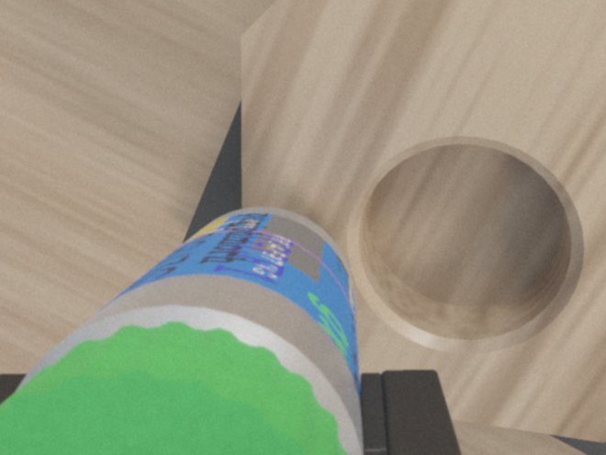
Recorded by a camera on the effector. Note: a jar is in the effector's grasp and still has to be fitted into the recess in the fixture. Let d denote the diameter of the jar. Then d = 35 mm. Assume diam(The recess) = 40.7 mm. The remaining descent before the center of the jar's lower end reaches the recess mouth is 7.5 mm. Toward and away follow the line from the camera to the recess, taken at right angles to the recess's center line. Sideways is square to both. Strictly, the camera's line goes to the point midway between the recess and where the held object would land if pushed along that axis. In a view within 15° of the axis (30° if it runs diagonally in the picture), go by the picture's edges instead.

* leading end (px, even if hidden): (264, 294)
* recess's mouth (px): (461, 250)
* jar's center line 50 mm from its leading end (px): (218, 397)
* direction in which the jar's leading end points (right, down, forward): [0.00, -0.09, 1.00]
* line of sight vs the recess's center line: 23°
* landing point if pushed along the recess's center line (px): (275, 278)
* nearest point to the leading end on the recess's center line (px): (459, 266)

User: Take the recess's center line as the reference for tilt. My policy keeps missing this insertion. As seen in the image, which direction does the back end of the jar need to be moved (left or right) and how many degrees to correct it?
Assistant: Left, 6 degrees

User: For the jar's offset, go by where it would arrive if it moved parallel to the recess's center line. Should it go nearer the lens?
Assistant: Yes

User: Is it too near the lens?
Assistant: No

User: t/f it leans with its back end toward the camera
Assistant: true

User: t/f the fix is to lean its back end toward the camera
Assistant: false
